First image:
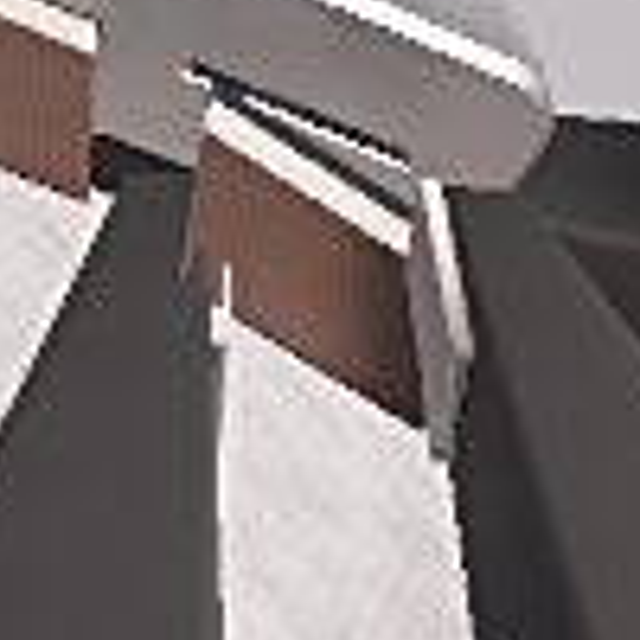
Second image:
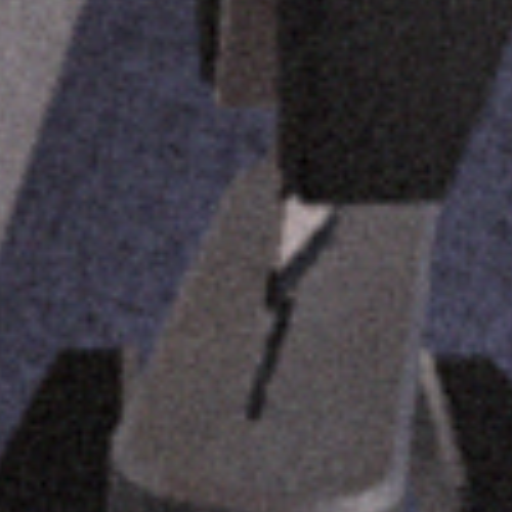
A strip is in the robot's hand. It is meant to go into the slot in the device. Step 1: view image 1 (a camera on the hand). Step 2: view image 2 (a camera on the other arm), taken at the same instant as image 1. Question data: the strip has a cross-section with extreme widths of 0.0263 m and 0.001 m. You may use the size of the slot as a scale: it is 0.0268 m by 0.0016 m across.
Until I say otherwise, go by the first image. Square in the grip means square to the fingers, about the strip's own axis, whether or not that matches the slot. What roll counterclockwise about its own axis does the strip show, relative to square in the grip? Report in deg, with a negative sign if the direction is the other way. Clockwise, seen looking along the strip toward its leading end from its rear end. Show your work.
Across its leading end, its midline runs from [213, 83] to [418, 215]
Square in the fingers, that would run from [191, 137] to [445, 163]
So it's rolled about 31° clockwise
=> -31
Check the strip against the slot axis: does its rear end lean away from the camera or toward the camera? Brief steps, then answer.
If it were straight, the strip would be seen about 34° from end-on
It's seen about 31° from end-on
Its rear end leans 34 - 31 = 3° toward the camera, so its leading end points away from the camera
=> toward
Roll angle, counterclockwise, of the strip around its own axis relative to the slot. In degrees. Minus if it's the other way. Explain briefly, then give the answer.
Across its leading end, its midline runs from [213, 83] to [418, 215]
Matched to the slot, that would run from [205, 94] to [427, 204]
So it's rolled about 7° clockwise
=> -7
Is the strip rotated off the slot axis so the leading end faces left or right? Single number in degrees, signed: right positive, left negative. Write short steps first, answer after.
Leading end at [317, 150]
30 mm back along its center line: [303, 320]
If it were straight, that would be at [343, 336]
The difference has a component of 36.6 px left
At about 11.28 px/mm, that's 36.6 / 11.28 = 3.2 mm
Its rear end leans asin(3.2 / 30) = 6° that way, so its leading end points right
=> +6
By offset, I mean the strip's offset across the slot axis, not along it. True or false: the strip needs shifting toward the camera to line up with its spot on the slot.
False
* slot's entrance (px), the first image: [300, 115]
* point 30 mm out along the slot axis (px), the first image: [322, 286]
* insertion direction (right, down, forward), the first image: [0.04, -0.60, 0.80]
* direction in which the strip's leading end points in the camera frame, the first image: [0.15, -0.55, 0.82]
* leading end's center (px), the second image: [302, 270]
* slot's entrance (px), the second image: [270, 354]
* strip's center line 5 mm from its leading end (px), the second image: [308, 221]
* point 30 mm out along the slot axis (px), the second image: [303, 66]
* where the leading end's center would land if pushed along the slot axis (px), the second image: [291, 357]
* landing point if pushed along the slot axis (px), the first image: [310, 99]
